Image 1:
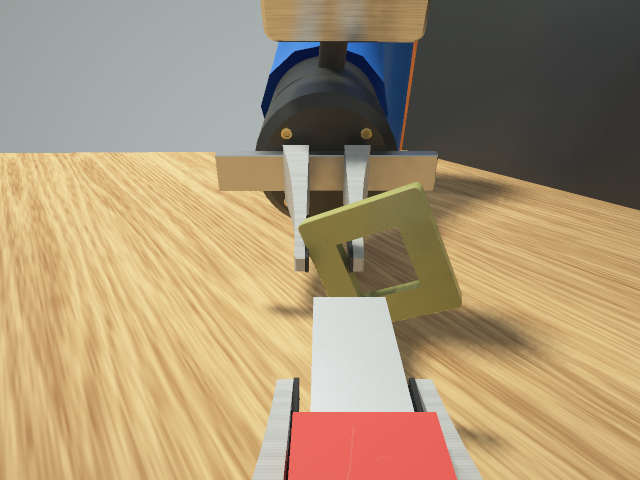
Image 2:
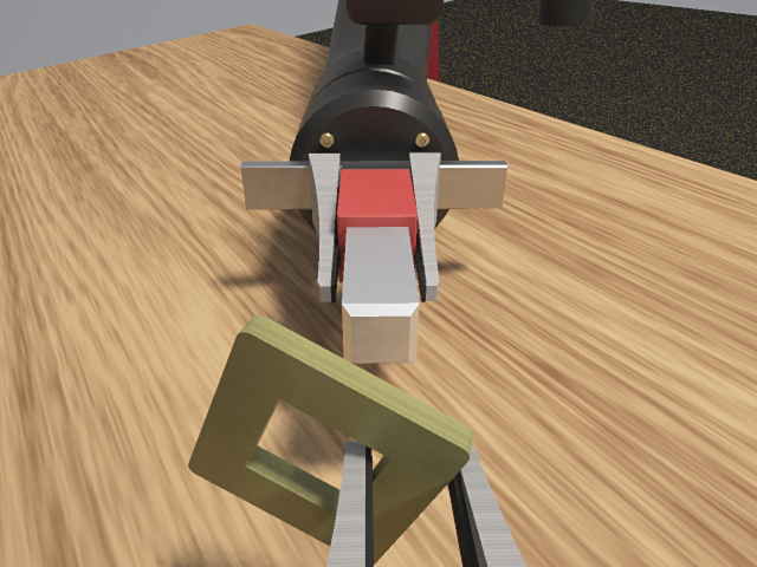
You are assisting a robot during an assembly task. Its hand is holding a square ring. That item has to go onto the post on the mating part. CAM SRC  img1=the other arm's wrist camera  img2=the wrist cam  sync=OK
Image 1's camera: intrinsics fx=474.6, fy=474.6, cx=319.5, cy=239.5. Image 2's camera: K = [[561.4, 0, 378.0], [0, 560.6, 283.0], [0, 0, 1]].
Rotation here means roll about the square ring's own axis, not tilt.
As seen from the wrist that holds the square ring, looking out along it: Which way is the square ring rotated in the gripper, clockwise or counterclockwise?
clockwise

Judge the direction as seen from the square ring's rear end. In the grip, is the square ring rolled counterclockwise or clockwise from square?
clockwise

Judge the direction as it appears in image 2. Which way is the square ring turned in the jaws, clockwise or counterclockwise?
clockwise
